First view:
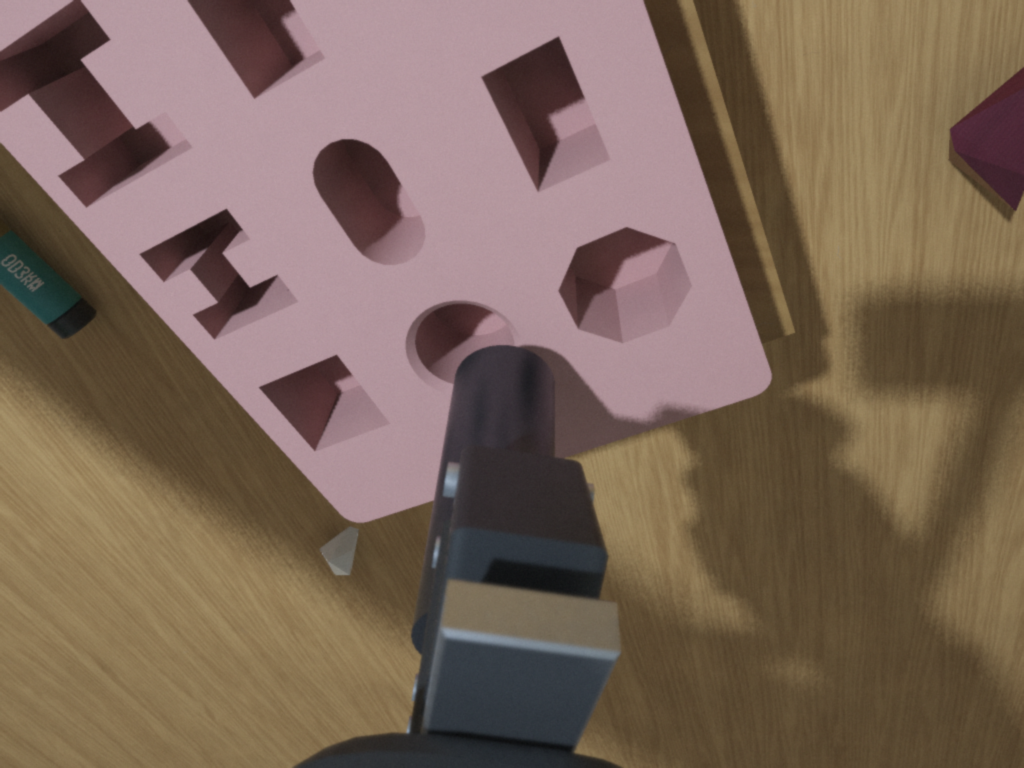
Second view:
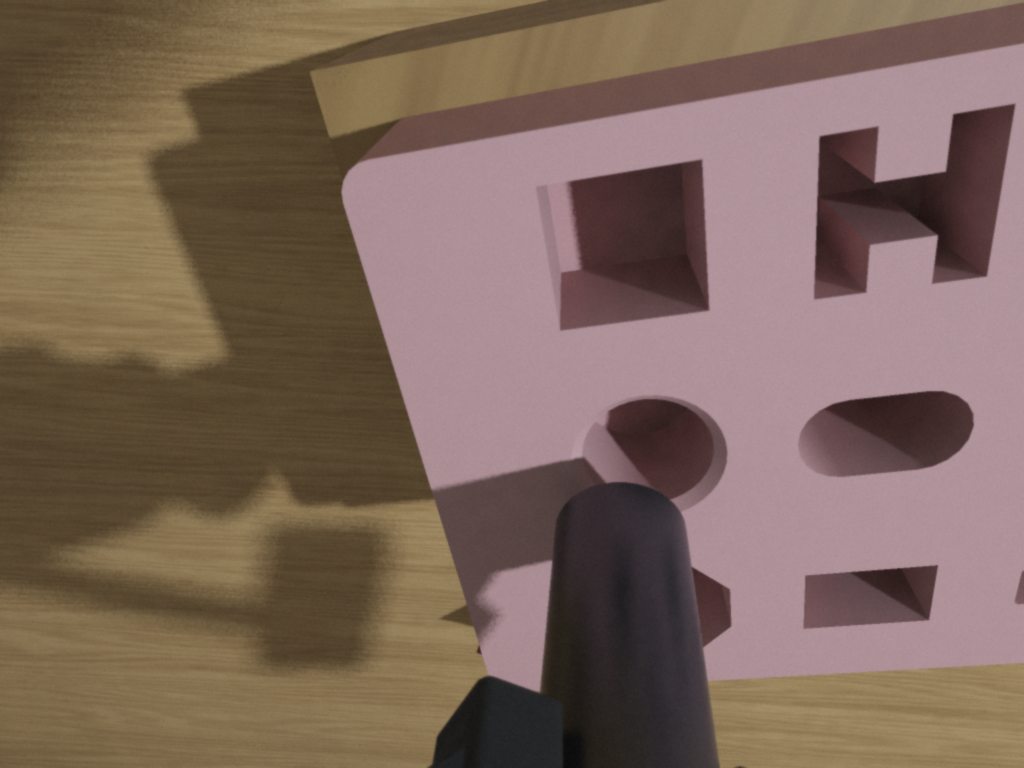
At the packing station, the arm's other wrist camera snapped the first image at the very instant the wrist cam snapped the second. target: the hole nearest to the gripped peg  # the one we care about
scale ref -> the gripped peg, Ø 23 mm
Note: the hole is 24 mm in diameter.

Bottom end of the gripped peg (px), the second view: (620, 533)
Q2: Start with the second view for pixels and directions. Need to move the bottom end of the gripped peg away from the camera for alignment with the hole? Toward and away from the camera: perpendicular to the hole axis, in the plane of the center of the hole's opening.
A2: No
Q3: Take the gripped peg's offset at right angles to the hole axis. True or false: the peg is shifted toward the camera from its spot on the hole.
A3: False
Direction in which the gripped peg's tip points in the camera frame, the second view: [0.12, -0.50, 0.86]
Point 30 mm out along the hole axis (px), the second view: (668, 585)
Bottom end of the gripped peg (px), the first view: (504, 385)
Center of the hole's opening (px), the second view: (648, 460)
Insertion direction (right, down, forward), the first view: [0.05, -0.61, 0.79]
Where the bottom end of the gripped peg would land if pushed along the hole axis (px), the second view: (616, 497)
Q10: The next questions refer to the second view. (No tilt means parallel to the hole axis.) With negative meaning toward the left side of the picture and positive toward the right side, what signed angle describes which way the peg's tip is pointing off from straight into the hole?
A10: +3°
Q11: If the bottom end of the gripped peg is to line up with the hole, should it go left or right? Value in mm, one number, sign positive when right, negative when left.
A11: +6.6
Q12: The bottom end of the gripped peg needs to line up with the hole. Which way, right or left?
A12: Right
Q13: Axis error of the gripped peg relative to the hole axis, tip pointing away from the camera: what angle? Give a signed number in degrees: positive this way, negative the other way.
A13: +1
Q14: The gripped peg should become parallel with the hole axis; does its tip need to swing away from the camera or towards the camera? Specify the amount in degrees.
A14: 1° towards
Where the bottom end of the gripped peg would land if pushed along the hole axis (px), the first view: (506, 360)
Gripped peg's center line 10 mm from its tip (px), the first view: (502, 414)
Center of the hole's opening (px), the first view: (464, 351)
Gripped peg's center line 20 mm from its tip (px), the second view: (622, 622)
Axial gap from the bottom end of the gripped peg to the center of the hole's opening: 9.7 mm
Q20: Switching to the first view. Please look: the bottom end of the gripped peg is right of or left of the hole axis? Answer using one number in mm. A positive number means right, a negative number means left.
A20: +10.4
